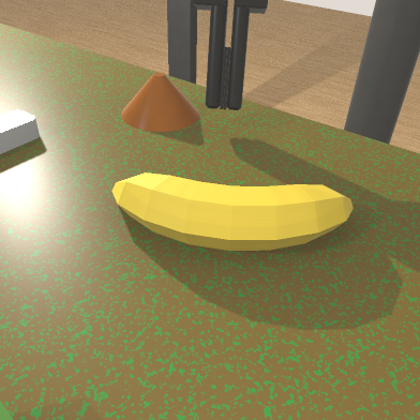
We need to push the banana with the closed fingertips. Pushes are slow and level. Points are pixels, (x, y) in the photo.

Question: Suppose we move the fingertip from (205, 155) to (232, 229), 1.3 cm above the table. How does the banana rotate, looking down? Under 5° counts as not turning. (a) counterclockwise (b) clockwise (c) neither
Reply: a
